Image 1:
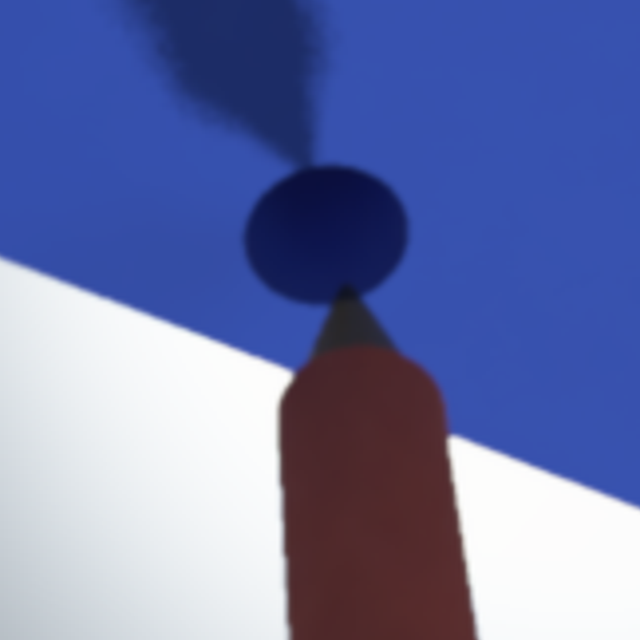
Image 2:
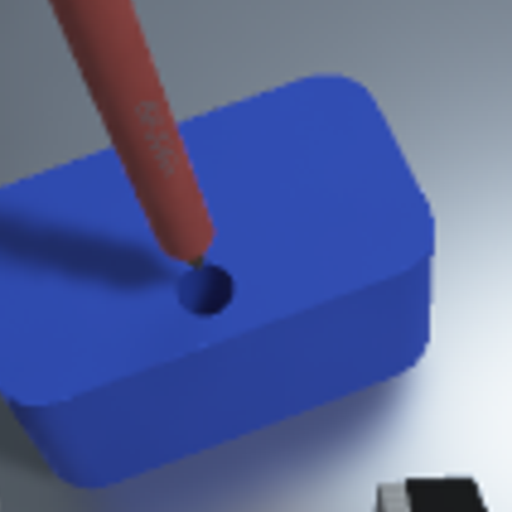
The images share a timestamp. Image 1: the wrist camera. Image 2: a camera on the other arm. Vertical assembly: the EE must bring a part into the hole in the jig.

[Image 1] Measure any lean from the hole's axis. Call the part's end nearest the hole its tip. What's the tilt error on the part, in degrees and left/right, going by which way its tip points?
4° right
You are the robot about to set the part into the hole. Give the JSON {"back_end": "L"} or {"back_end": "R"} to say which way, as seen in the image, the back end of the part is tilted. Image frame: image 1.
{"back_end": "L"}
